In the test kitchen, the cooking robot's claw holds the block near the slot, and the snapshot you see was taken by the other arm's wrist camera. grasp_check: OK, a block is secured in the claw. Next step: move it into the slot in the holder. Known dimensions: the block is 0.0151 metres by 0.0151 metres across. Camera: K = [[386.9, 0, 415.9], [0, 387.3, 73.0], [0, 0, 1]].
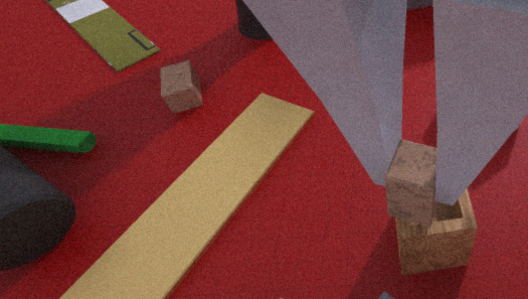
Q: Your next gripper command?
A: Roll the block 25.6 degrees counterclockwise, as seen from its rear end. Move the block 5.8 mm right and 4.2 mm to the far side. Then guide it straight in.

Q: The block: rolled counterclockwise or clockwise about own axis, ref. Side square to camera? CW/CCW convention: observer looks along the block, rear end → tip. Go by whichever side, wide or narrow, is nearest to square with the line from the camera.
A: clockwise

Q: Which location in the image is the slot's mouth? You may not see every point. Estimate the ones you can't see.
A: [431, 196]

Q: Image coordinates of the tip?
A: [415, 202]

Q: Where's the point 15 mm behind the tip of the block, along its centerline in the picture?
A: [415, 179]

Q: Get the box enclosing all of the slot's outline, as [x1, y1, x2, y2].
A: [403, 171, 463, 225]

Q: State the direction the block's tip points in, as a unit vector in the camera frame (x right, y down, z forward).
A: [0.00, 0.72, 0.69]

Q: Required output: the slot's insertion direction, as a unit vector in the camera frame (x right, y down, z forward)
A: [0.00, 0.72, 0.69]

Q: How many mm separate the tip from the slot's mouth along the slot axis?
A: 3.3 mm

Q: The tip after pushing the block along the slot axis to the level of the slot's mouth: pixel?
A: [415, 206]
